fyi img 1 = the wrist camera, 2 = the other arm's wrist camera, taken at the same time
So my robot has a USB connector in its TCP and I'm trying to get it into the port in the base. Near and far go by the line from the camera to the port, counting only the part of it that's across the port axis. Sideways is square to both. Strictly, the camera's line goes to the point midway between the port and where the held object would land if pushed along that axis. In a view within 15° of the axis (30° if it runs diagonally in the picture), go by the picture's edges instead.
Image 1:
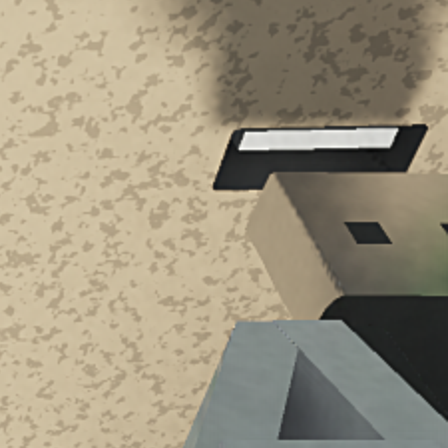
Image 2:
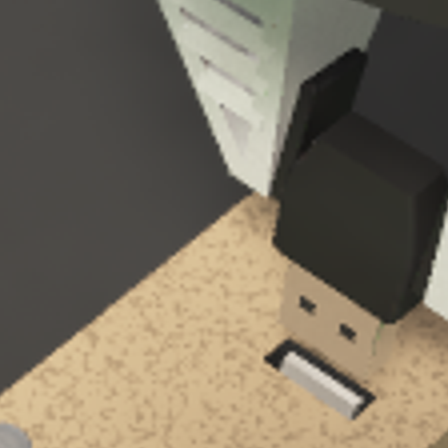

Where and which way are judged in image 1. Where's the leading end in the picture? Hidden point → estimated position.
[356, 200]
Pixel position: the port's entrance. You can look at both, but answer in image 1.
[318, 158]
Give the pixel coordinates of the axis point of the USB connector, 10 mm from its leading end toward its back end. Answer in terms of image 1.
[431, 317]
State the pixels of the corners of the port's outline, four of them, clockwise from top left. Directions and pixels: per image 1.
[233, 128], [431, 124], [399, 187], [210, 191]
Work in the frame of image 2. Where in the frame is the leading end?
[332, 340]
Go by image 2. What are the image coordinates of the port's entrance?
[319, 378]
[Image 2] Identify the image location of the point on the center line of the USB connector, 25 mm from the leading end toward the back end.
[373, 183]
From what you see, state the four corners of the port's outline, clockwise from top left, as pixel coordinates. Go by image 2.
[261, 359], [288, 336], [378, 398], [351, 421]
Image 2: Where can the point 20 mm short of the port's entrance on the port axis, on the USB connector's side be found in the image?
[359, 257]
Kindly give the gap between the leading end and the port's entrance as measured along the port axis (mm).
5.6 mm
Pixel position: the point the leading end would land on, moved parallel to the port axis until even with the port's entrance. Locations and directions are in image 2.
[321, 373]
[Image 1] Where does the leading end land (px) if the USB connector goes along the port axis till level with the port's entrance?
[317, 148]
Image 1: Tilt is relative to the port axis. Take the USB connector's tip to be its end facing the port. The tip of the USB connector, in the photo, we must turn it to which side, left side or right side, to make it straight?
left
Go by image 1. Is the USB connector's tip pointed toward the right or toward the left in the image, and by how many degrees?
Toward the right, 2.6°
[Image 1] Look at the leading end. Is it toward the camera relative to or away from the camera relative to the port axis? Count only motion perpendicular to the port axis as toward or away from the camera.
Toward
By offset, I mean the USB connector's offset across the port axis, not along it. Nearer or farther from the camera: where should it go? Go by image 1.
farther
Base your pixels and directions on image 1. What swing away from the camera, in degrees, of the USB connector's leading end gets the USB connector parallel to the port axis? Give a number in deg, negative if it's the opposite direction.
1.2
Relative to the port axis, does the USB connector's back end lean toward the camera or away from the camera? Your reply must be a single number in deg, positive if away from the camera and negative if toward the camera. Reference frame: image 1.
1.2
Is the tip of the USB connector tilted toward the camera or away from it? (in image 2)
away
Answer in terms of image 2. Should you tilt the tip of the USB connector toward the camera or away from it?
toward
